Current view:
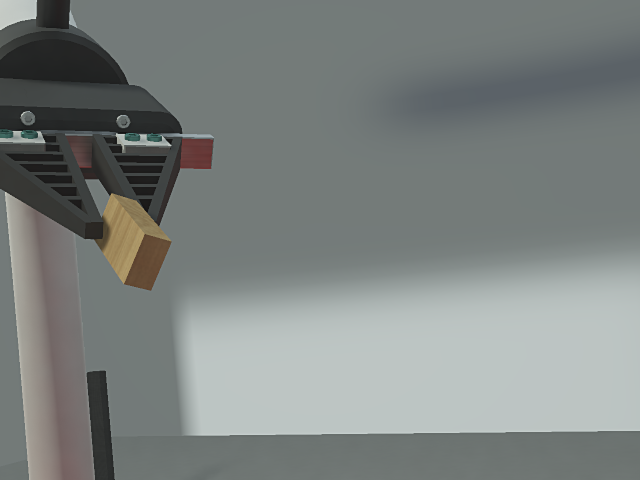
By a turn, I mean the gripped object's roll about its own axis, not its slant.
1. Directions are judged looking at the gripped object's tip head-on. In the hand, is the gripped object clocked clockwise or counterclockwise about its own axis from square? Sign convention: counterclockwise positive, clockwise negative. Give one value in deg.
-19
